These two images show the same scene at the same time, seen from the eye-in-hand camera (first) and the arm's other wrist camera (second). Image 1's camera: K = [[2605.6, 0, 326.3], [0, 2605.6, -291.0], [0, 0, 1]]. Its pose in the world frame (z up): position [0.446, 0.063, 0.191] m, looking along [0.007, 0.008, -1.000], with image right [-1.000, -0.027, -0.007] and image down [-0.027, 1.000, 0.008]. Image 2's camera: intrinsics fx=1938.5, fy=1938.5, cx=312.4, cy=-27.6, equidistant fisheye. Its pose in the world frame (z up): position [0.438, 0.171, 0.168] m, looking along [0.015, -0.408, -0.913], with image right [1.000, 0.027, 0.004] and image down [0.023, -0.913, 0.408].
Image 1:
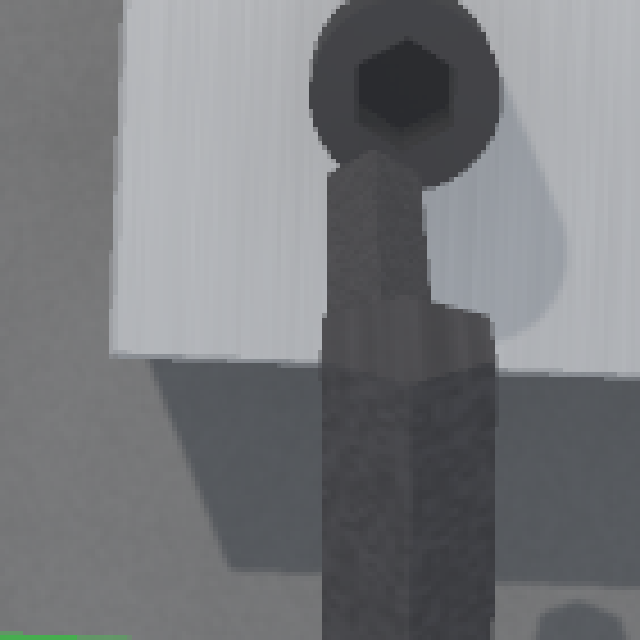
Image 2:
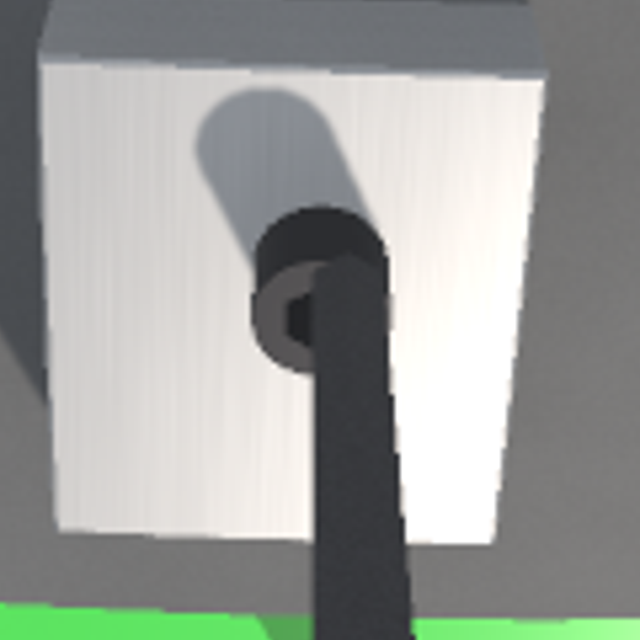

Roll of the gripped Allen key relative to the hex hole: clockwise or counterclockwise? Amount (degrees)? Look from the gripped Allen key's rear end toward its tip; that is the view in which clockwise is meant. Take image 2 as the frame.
Counterclockwise, 2.4°
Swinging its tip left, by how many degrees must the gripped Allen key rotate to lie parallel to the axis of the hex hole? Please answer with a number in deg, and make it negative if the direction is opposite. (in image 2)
0.0
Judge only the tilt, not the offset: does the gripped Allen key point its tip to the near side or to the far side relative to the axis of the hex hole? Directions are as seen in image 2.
Far side
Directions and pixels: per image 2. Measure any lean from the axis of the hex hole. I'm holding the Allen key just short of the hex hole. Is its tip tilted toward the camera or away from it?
Away from the camera.
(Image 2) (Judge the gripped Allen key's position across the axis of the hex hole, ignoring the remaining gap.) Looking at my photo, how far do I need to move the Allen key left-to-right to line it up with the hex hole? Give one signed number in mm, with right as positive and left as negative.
-2.0 mm
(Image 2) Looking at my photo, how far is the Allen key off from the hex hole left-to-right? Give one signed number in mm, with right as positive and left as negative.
+2.0 mm
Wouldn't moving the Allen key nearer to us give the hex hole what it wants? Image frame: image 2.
No
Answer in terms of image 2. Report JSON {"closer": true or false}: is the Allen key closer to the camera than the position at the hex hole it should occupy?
{"closer": true}
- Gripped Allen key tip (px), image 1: [373, 197]
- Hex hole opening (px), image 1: [405, 95]
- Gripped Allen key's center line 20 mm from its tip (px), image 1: [380, 362]
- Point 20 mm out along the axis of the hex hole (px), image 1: [415, 158]
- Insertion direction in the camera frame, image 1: [0.01, -0.01, 1.00]
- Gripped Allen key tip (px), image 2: [347, 288]
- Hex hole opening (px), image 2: [321, 320]
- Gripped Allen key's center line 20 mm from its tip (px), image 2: [351, 400]
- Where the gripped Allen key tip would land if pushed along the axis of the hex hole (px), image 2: [346, 264]
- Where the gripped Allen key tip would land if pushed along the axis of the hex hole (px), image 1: [372, 186]
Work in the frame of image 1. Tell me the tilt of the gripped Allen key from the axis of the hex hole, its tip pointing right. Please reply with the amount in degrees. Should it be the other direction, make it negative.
-0.3
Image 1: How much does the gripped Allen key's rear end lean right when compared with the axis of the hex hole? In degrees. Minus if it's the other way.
+0.3
